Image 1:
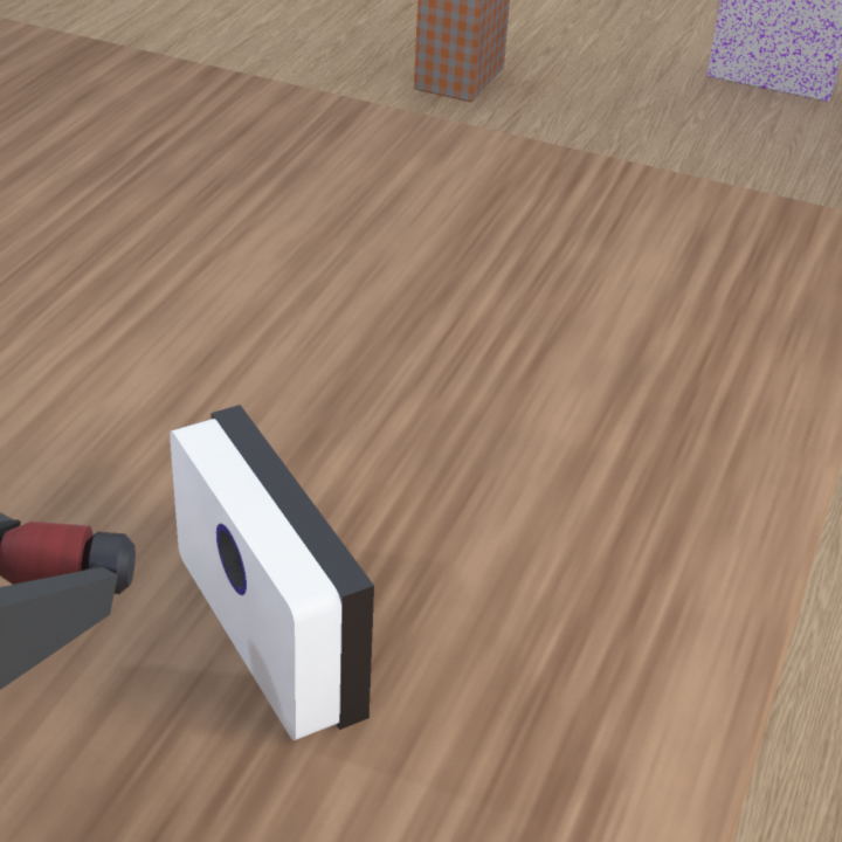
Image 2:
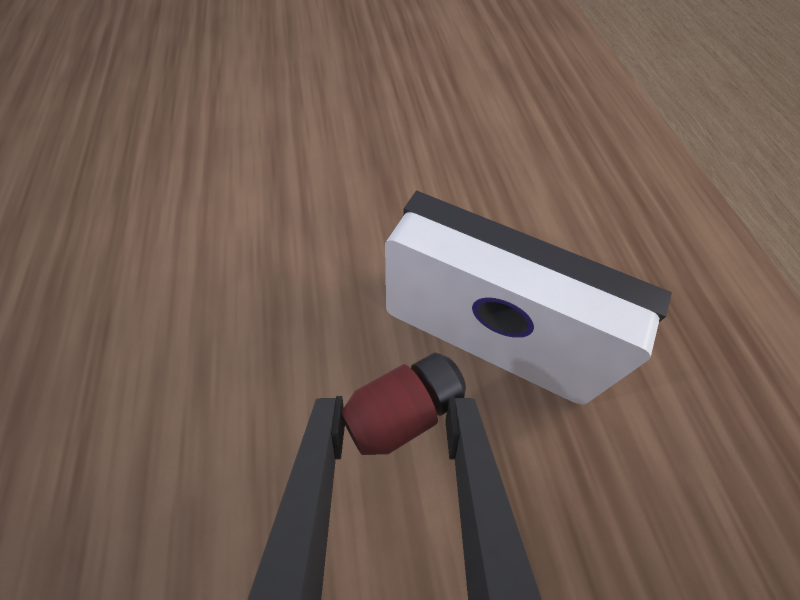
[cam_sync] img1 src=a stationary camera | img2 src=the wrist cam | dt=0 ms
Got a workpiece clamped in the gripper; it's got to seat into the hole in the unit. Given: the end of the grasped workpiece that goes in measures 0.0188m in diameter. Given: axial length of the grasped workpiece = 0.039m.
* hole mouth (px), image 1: x=231, y=559
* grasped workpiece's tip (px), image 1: x=131, y=564
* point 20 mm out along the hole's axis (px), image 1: x=171, y=579
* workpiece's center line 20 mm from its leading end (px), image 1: x=66, y=559
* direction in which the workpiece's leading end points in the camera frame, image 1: [1.00, 0.08, 0.02]
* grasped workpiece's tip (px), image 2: x=454, y=373
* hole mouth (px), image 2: x=502, y=318
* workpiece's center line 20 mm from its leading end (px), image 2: x=403, y=403
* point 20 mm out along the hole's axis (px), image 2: x=481, y=362
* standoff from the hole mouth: 30.1 mm
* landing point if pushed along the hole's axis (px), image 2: x=487, y=304
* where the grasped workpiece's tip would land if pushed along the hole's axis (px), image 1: x=221, y=535
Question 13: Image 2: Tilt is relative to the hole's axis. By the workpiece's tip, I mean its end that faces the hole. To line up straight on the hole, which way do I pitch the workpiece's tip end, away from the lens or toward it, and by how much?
Toward the lens, 2°
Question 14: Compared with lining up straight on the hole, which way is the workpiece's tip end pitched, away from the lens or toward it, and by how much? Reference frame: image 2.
Away from the lens, 2°
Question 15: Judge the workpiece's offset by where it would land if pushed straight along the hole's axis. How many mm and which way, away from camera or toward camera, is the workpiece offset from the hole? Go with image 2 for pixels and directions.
4.6 mm toward the camera.
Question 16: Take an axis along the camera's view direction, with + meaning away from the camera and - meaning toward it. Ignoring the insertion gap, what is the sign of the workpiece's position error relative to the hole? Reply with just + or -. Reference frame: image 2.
-
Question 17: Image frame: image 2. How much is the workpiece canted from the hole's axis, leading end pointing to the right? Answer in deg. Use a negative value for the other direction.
31
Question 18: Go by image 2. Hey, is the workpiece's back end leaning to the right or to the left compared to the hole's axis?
left
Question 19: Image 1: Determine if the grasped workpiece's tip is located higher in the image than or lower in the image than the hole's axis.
higher
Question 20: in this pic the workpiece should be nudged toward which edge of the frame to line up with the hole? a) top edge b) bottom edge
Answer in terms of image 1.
b
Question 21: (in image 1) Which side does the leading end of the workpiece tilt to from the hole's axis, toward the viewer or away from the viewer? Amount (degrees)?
22° toward
